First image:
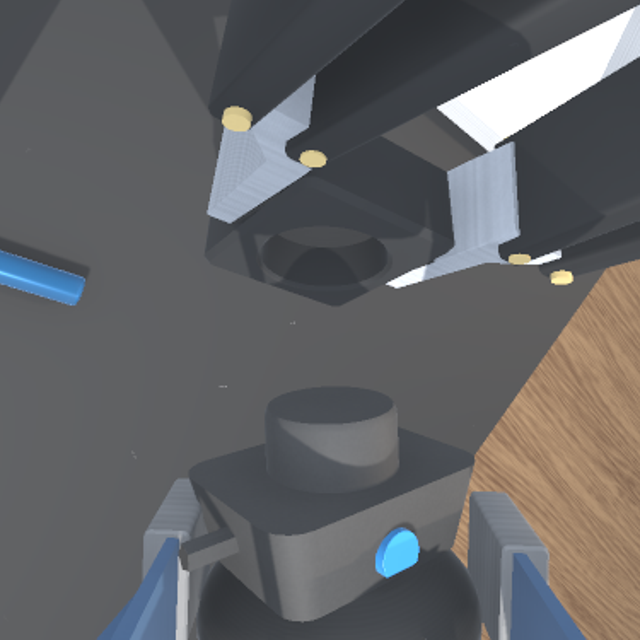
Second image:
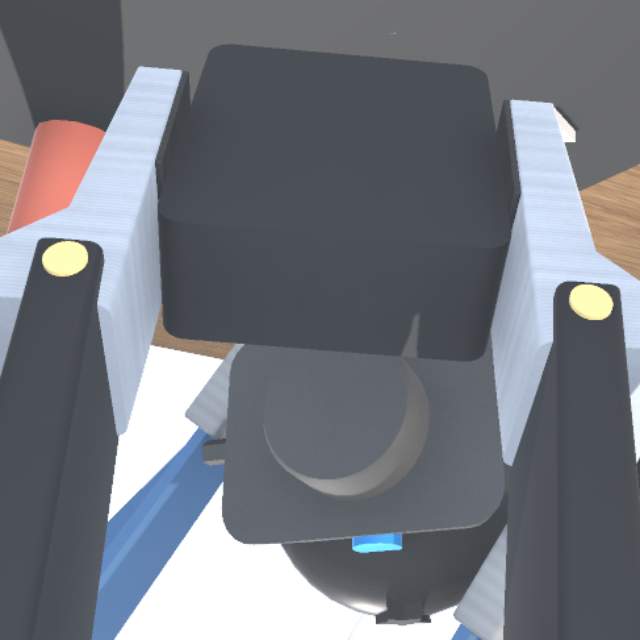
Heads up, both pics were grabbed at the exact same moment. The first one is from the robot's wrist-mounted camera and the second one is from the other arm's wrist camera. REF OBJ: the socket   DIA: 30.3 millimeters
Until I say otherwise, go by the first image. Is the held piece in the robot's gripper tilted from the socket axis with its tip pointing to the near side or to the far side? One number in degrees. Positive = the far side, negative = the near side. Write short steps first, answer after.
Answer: If it were straight, the held piece would be seen about 75° from end-on
It's seen about 107° from end-on
Its back end leans 107 - 75 = 32° to the far side, so its tip points to the near side
=> -32
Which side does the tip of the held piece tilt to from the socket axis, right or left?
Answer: Left
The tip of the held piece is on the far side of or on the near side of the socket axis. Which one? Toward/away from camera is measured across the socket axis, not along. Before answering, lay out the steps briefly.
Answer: The first image: tip at (330, 403), socket at (324, 261)
The second image: tip at (334, 401), socket at (341, 241)
Let g be the gap along the axis, d the offset away from the first image's camera, and s the offset to the right in the first image
s ≈ 2.0 mm
In the first image it looks 29.2 mm out along the axis: 0.88 g + 0.47 d = 29.2
In the second image it looks 27.1 mm out along the axis: 0.77 g - 0.51 d + 0.38 s = 27.1
Solving: g = 33.6 mm, d = -0.9 mm
=> Near side
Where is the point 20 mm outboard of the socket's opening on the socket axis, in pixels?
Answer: (321, 342)
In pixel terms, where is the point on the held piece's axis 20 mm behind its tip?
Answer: (333, 499)
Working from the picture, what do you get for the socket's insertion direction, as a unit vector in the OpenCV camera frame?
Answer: [0.04, -0.85, 0.52]
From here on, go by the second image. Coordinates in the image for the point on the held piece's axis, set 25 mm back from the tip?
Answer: (377, 441)
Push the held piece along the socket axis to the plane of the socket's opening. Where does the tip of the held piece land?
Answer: (349, 249)
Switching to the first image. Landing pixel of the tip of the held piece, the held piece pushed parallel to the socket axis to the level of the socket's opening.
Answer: (332, 260)
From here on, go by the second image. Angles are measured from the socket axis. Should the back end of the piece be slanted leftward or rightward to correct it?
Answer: It should be slanted leftward.
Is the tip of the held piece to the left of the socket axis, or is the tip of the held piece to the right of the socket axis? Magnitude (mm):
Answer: 1.2 mm right
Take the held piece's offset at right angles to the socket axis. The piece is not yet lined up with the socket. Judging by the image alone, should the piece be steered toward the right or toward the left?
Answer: Toward the left
